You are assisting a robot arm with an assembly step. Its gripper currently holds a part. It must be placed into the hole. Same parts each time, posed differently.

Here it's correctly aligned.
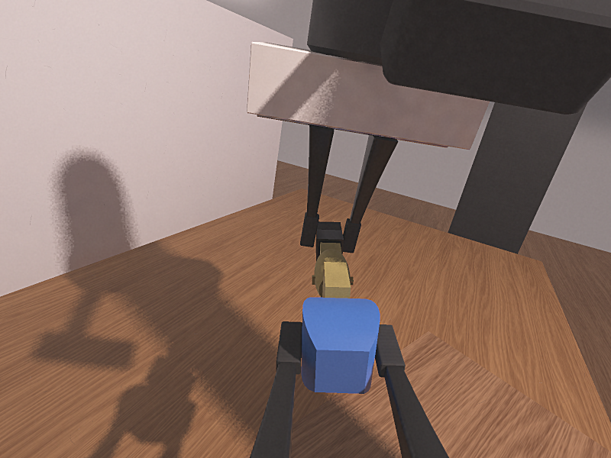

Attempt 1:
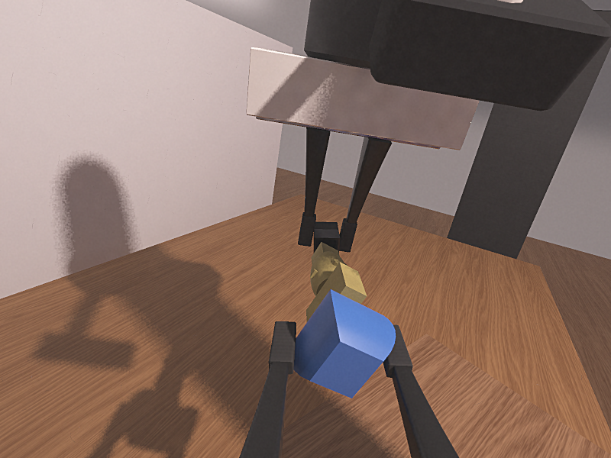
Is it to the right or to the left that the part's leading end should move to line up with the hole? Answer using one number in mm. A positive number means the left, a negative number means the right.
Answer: -1.6
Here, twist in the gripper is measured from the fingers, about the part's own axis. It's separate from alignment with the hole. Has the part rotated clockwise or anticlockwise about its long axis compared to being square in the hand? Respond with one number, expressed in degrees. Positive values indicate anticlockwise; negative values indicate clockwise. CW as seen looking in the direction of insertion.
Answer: -29
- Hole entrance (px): [326, 249]

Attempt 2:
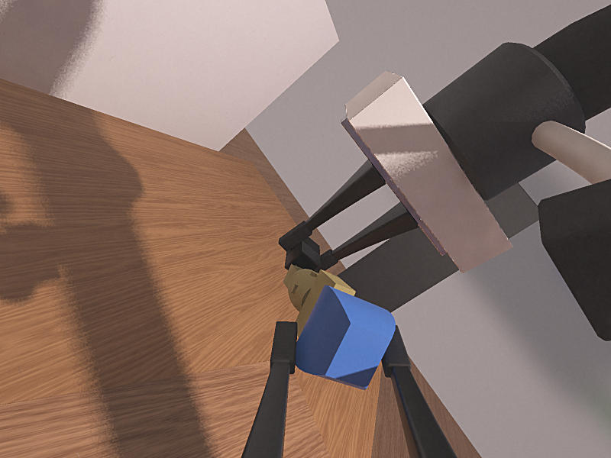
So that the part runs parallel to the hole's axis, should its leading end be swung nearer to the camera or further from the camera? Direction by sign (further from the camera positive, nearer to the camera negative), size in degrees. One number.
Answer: -15
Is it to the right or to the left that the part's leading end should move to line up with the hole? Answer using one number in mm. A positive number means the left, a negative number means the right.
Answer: -4.9
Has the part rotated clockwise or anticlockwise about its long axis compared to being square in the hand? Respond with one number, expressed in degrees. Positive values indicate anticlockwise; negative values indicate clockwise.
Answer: -25
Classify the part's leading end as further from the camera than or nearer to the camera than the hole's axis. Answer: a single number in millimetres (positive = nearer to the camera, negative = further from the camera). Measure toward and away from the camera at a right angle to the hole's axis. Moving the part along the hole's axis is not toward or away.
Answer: -5.4
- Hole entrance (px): [302, 267]

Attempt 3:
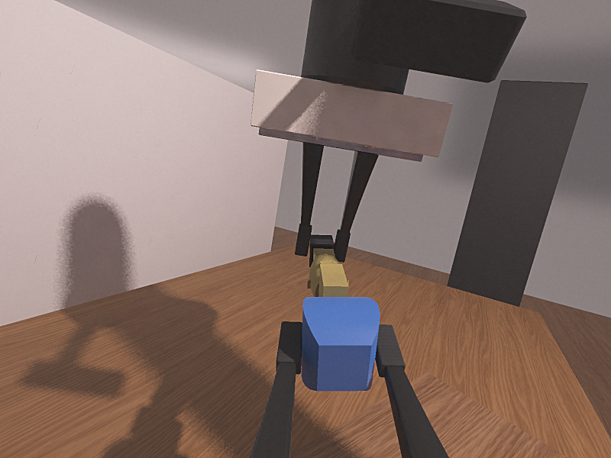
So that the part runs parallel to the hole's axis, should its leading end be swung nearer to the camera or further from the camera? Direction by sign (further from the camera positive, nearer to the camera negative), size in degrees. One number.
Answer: +9
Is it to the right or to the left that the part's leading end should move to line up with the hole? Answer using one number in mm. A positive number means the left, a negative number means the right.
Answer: +0.8
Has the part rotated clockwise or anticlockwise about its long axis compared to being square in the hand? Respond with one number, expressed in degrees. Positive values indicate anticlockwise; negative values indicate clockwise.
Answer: 0
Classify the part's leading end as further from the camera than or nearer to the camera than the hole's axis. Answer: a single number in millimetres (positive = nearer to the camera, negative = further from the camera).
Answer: +4.2
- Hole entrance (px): [321, 255]

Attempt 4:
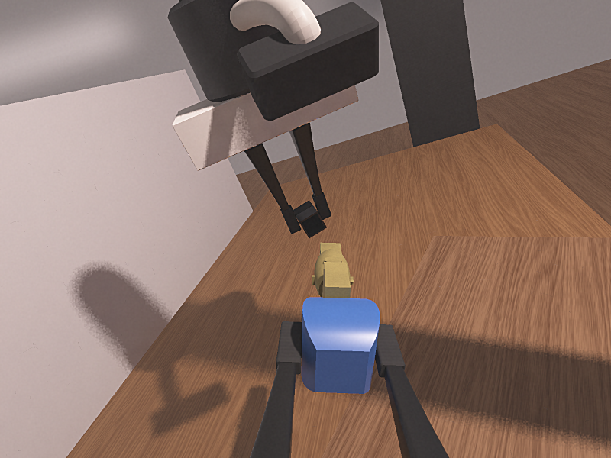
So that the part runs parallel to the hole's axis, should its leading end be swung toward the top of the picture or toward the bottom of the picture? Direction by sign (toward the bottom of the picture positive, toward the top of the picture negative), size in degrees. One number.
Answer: +1
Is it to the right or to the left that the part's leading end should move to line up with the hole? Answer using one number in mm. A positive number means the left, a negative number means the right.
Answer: -2.9
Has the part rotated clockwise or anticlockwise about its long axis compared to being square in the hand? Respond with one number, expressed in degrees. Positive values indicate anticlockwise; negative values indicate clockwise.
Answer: 0
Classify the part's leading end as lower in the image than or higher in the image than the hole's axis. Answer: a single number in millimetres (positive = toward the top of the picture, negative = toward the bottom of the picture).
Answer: +4.6
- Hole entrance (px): [313, 225]
